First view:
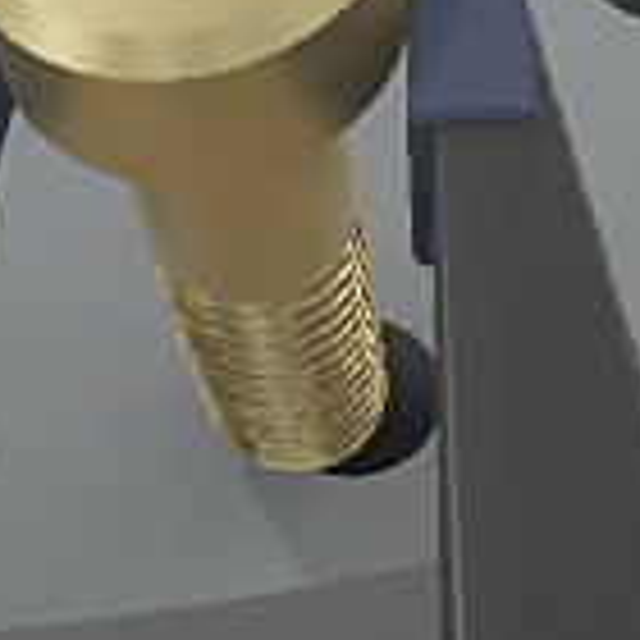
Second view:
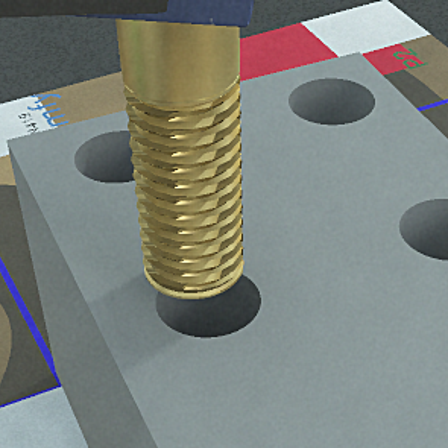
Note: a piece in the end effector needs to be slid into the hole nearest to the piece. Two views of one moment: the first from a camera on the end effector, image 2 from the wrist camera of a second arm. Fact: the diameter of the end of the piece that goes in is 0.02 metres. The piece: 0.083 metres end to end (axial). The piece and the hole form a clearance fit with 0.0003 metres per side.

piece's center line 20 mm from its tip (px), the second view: (188,181)
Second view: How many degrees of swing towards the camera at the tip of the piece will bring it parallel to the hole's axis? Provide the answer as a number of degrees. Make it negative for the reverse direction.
-1
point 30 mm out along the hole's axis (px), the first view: (332,267)
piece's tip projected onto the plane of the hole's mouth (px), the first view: (301,408)
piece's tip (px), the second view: (193,268)
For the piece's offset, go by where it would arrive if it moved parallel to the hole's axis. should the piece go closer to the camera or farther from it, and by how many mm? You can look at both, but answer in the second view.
closer to the camera, 5.3 mm
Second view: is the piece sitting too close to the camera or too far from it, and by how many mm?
too far from the camera, 5.3 mm
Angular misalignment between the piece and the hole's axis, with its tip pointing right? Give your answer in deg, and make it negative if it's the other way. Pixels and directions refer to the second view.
0
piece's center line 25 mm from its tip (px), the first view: (271,290)
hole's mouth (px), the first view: (351,394)
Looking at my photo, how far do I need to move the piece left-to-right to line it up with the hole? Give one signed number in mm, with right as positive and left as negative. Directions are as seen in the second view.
+2.5 mm
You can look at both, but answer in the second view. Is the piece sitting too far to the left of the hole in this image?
Yes
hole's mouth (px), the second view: (208,300)
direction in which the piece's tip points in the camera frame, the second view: [0.05, 0.65, 0.76]
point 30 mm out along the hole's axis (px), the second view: (202,168)
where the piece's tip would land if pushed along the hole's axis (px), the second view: (194,283)
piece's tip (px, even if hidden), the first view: (298,394)
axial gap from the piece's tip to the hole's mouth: 3.8 mm
